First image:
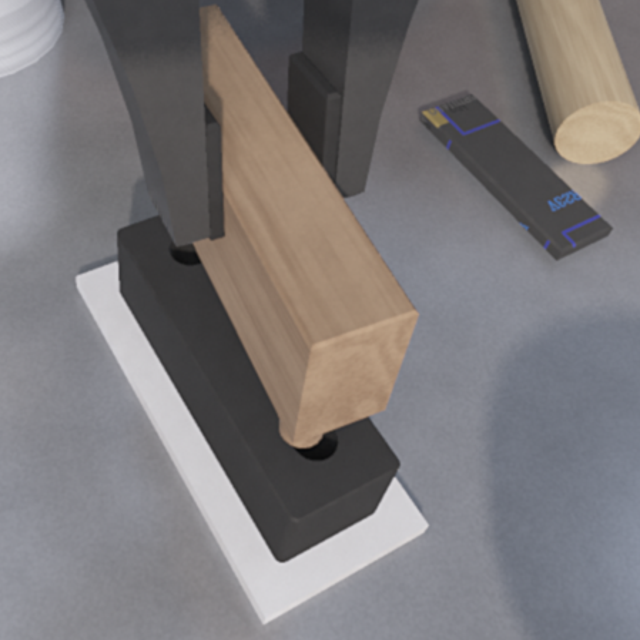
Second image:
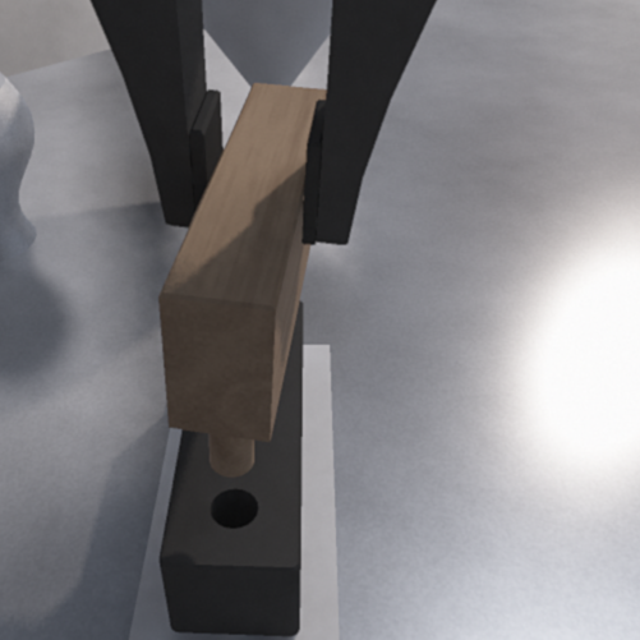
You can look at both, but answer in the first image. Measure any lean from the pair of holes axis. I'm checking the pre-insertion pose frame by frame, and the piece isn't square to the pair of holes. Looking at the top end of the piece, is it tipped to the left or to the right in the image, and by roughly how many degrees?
To the left, about 3°
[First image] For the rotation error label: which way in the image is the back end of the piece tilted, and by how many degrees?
Left, 3°
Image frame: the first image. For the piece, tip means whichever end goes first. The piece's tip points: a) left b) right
b
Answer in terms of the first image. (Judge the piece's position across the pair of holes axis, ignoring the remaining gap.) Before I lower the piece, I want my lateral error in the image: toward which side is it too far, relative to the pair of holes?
The left.
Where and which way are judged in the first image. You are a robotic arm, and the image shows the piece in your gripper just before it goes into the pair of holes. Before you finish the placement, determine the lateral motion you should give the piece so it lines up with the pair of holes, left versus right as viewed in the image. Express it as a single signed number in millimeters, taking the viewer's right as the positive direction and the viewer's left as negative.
+1 mm
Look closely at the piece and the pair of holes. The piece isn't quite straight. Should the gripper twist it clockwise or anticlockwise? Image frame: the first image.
anticlockwise
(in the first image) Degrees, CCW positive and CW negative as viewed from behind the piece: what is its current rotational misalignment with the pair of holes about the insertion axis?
-7°
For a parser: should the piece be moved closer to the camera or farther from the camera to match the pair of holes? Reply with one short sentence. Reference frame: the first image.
It should be moved farther from the camera.
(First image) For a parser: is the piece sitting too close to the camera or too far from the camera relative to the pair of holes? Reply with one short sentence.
It is too close to the camera.
